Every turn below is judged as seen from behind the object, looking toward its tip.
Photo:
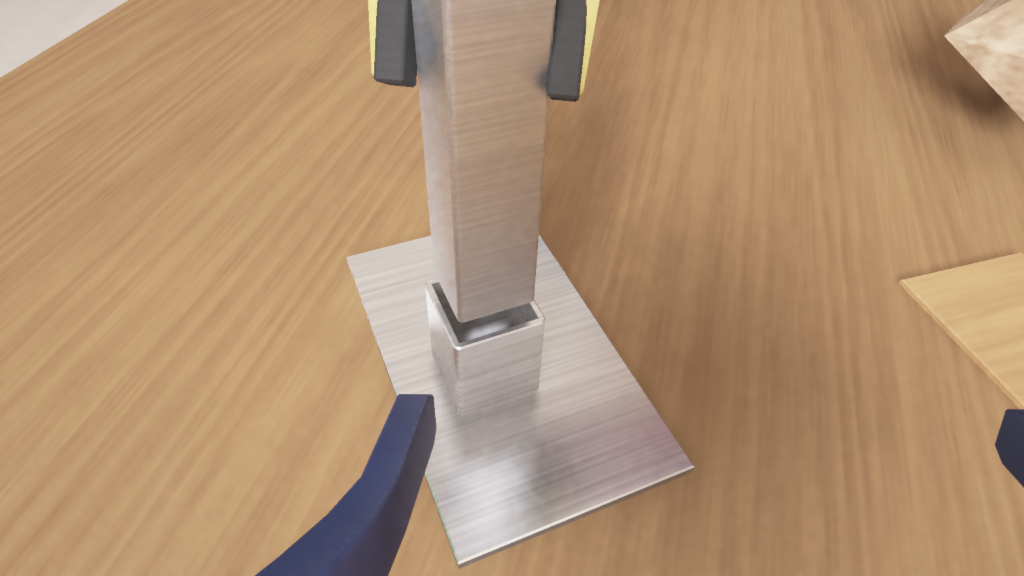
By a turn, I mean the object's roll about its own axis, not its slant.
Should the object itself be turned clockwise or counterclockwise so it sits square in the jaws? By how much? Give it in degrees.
30° clockwise
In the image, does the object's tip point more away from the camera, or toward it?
away
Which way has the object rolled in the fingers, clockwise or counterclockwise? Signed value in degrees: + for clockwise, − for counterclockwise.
-30
